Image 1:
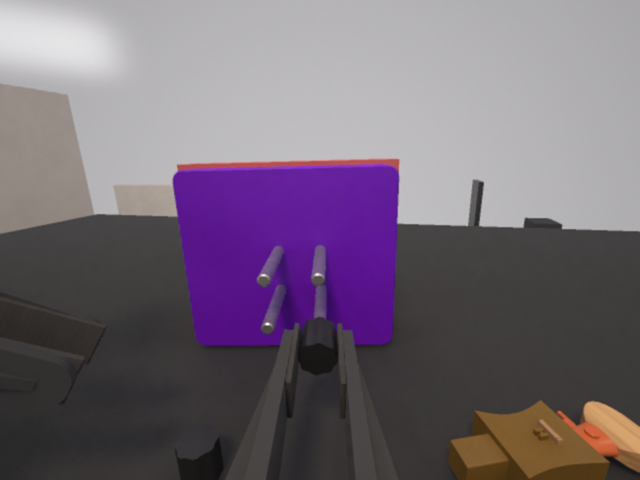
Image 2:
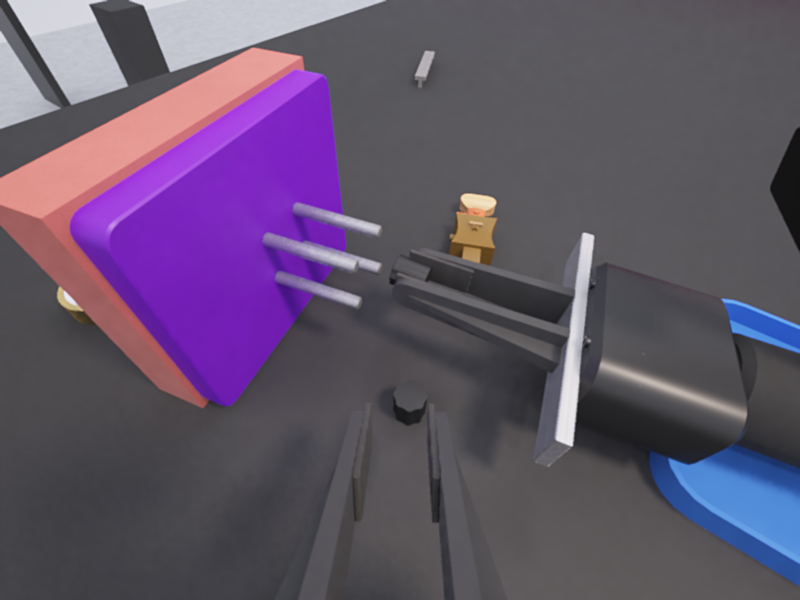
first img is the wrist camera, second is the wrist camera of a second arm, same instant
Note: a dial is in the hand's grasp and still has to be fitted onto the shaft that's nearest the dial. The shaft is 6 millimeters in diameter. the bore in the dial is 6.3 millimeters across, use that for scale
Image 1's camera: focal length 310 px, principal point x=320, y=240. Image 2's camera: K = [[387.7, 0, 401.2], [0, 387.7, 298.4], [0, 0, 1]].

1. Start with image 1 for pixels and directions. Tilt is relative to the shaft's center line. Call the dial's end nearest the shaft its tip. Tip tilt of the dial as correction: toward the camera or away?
As correction, the tip should be tilted 6.1° away from the camera.

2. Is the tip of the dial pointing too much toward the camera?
Yes

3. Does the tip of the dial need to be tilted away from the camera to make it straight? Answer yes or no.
yes

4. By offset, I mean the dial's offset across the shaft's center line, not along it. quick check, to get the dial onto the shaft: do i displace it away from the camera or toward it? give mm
away from the camera, 3.6 mm

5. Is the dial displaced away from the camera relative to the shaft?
No
